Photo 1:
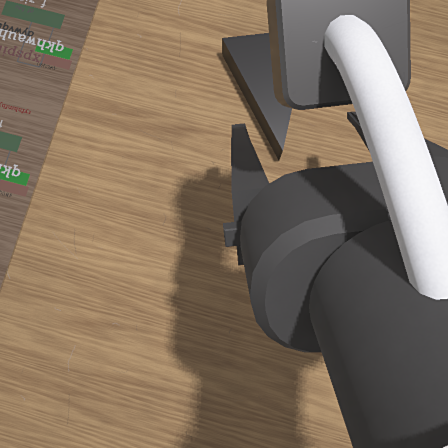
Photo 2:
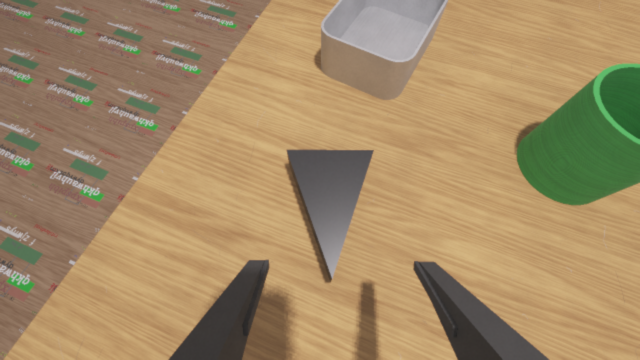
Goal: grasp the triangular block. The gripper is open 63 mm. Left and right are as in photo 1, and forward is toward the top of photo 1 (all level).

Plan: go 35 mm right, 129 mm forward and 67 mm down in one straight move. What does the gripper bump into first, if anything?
Nothing
